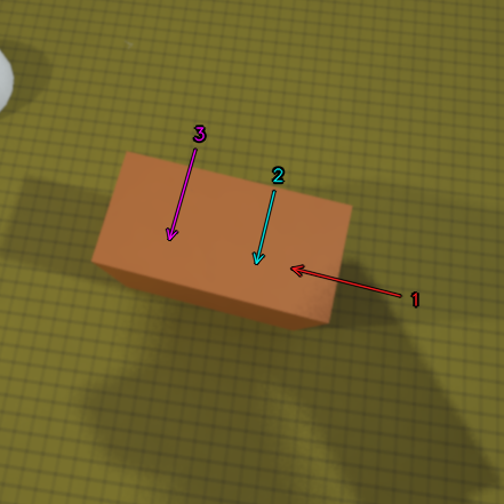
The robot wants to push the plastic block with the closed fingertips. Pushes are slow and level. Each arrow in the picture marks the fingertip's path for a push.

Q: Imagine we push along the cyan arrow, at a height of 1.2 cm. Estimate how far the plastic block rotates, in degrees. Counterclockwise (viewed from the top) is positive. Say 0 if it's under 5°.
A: -23
